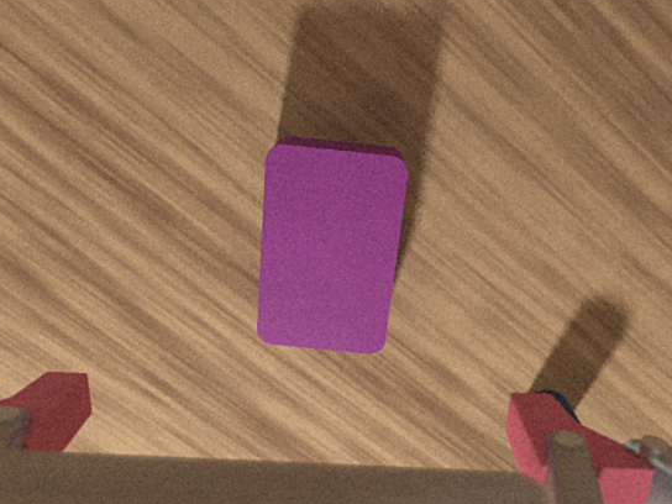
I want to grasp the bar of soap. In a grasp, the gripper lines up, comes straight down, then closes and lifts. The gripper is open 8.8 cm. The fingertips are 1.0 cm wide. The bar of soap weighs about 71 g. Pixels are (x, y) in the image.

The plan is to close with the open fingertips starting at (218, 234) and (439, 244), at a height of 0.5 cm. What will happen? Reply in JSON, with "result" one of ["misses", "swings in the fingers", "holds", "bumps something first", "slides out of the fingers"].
{"result": "holds"}
